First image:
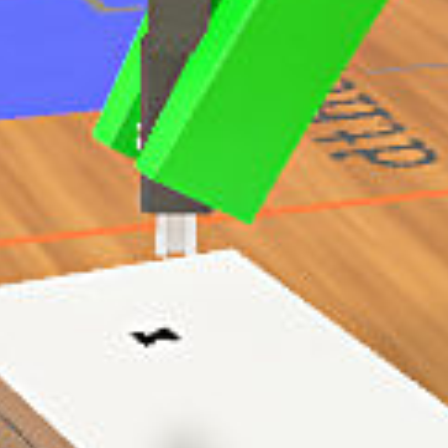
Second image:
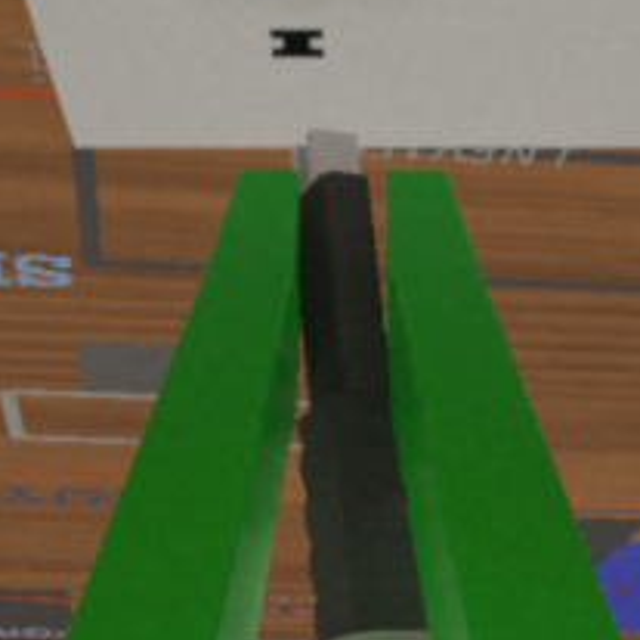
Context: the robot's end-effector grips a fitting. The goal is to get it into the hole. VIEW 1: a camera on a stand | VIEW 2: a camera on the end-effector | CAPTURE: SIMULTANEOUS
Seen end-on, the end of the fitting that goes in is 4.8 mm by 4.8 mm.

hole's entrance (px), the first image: [156, 336]
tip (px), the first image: [176, 247]
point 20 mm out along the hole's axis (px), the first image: [151, 183]
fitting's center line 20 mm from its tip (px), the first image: [178, 95]
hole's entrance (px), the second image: [297, 43]
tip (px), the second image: [323, 142]
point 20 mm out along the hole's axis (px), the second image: [294, 224]
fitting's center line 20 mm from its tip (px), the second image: [343, 337]
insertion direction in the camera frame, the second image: [0.00, -0.91, 0.41]
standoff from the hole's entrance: 12.3 mm
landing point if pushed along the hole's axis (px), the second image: [324, 32]
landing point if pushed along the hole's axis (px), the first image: [179, 341]

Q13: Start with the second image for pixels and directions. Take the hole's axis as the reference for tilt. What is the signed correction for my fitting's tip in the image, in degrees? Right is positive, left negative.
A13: 6°

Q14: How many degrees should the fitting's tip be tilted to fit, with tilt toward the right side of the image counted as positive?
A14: 6°

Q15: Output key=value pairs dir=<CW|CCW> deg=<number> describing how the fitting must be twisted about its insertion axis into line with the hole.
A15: dir=CCW deg=25

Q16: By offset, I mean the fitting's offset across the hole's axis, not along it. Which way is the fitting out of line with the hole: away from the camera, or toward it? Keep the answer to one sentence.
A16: It is out of line toward the camera.

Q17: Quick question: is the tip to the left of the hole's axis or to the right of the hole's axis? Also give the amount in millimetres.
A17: 2.7 mm right

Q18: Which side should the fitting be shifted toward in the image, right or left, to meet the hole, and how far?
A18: Left, 2.7 mm

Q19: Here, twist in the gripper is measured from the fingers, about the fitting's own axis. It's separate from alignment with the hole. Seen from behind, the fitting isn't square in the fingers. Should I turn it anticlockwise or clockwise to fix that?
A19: anticlockwise

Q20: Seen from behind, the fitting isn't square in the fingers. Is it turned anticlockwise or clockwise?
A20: clockwise

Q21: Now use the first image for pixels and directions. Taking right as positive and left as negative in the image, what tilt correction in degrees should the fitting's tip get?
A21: 2°

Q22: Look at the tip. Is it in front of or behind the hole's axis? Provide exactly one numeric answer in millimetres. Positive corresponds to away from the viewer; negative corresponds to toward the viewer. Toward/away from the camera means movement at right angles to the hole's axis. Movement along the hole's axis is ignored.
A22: -1.8

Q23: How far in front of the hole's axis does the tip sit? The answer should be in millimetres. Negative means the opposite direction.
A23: 1.8
